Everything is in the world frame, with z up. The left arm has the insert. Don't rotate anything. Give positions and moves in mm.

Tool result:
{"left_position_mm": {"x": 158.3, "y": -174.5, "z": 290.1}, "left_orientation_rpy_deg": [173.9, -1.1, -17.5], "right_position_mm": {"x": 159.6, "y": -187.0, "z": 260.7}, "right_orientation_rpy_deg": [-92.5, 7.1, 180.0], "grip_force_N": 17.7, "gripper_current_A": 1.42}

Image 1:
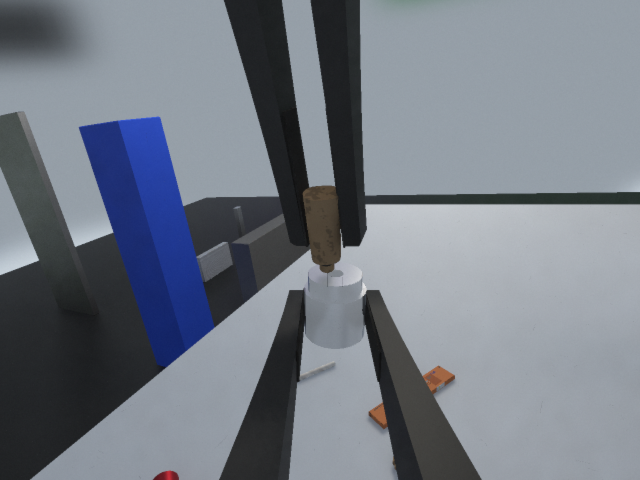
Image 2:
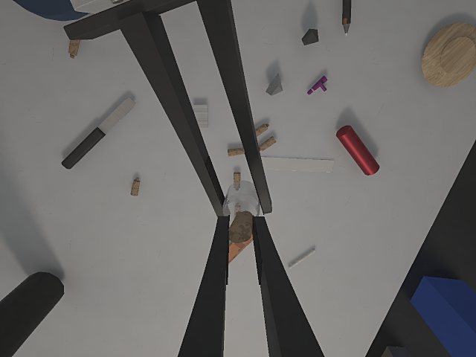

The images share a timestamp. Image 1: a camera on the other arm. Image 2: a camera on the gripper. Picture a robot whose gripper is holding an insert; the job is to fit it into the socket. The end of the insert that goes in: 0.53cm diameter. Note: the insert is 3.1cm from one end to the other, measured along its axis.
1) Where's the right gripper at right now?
{"x": 159.6, "y": -187.0, "z": 260.7}
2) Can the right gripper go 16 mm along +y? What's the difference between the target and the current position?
{"x": 0.0, "y": 16.0, "z": 0.0}
